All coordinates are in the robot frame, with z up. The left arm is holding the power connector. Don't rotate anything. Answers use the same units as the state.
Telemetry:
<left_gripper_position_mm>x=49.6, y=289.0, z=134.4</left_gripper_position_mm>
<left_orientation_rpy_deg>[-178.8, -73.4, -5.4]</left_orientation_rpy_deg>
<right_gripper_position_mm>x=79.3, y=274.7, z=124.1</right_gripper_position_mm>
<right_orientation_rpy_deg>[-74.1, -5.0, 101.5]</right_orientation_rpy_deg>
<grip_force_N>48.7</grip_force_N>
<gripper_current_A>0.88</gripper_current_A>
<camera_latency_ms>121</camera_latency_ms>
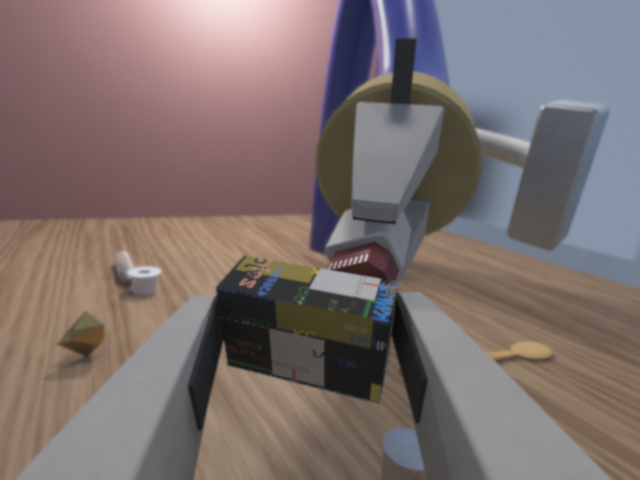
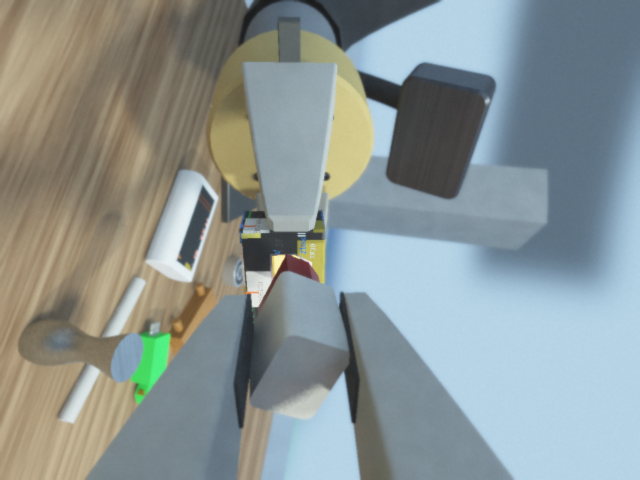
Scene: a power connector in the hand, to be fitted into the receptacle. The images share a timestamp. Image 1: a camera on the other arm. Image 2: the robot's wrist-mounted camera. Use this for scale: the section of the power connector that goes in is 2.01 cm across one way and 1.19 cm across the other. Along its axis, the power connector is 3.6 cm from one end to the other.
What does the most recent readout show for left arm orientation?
[-178.8, -73.4, -5.4]
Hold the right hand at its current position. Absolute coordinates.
x=79.3, y=274.7, z=124.1
